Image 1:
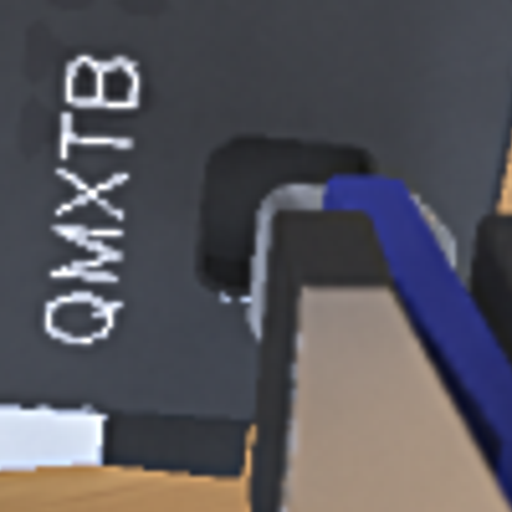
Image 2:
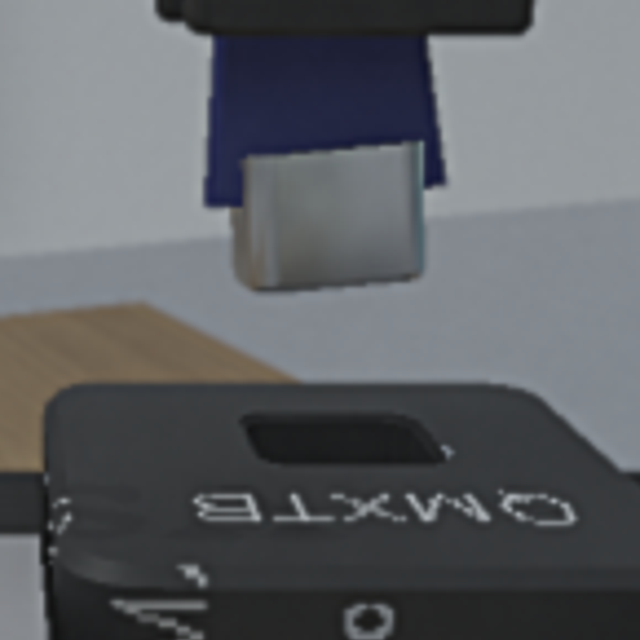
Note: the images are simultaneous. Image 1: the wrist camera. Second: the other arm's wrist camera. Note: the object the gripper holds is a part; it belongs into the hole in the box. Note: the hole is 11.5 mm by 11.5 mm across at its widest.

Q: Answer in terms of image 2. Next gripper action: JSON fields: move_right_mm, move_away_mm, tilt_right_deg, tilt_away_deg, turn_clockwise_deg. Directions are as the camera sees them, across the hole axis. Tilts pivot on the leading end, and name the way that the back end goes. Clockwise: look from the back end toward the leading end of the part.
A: {"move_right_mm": 1.7, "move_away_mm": -1.7, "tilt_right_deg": 7, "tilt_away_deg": -5, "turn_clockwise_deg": 1}
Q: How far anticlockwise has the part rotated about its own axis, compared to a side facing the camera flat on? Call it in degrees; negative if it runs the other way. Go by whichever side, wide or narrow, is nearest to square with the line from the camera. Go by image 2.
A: +11
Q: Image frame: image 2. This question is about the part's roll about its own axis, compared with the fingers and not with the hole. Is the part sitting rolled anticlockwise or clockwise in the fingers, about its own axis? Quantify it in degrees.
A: 2 degrees clockwise
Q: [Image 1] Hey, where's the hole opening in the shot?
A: [285, 221]
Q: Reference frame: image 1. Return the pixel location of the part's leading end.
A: [332, 263]
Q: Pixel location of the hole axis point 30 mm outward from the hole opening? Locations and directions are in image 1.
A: [335, 416]
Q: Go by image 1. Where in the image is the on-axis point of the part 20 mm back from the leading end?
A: [415, 373]
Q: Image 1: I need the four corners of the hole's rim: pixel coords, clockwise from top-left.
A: [216, 140], [375, 153], [351, 298], [198, 286]
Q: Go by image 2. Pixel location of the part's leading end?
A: [326, 280]
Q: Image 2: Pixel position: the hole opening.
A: [339, 437]
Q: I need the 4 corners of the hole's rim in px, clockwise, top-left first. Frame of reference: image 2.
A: [242, 413], [405, 414], [446, 464], [266, 463]
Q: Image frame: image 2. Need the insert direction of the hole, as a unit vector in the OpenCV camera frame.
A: [0.00, 0.92, 0.38]
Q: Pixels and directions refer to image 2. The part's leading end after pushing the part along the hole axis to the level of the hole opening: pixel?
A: [314, 429]
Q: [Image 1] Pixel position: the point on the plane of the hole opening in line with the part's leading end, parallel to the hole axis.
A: [315, 206]
